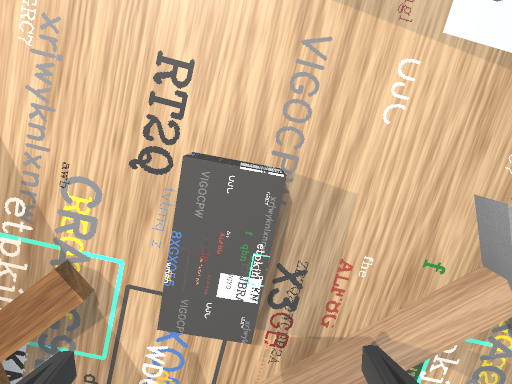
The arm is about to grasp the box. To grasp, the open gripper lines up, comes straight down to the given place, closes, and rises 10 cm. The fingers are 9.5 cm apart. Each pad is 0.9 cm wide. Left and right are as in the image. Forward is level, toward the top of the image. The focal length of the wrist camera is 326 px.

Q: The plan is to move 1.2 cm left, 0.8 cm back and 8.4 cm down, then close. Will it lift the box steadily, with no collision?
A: Yes.

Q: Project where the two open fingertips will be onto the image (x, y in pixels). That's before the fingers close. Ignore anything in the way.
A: (129, 275) and (291, 273)

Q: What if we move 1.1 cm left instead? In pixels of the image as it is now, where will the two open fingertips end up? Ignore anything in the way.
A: (40, 364) and (327, 358)
